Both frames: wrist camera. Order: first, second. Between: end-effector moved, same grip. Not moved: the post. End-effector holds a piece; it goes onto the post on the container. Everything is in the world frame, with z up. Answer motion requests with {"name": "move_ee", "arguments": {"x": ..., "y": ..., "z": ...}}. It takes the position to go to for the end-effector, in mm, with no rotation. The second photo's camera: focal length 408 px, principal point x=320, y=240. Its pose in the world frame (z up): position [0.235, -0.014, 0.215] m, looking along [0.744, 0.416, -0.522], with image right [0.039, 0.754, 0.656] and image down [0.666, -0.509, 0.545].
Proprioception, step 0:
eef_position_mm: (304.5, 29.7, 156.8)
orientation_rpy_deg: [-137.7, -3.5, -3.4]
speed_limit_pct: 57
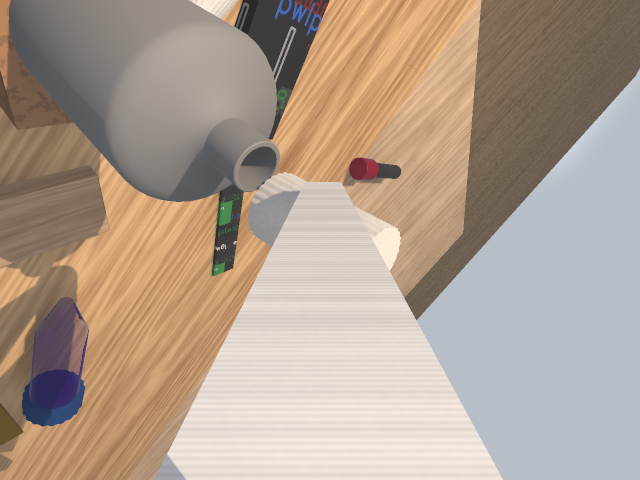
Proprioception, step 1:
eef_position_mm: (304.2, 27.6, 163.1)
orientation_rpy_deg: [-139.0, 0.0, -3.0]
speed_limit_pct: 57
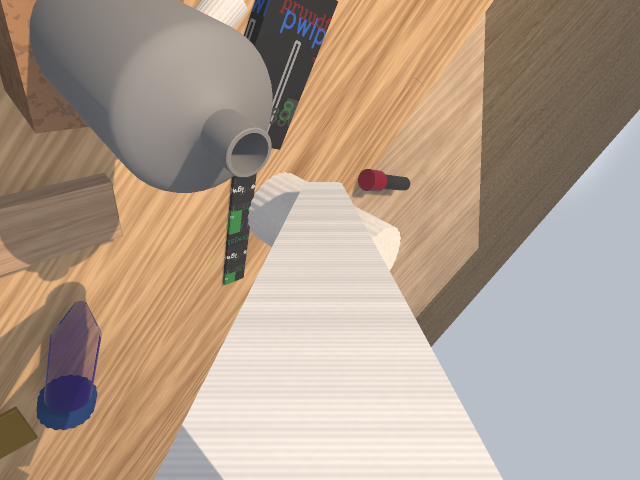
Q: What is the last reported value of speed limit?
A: 57%
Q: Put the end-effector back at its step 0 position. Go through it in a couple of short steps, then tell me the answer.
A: Now at (304.2, 27.6, 163.1)
Move by (0.3, 2.1, -6.3)
x: 304.2 + 0.3 = 304.5
y: 27.6 + 2.1 = 29.7
z: 163.1 - 6.3 = 156.8
Answer: {"name": "move_ee", "arguments": {"x": 304.5, "y": 29.7, "z": 156.8}}
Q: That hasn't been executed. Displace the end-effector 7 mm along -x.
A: {"name": "move_ee", "arguments": {"x": 297.2, "y": 27.6, "z": 163.1}}
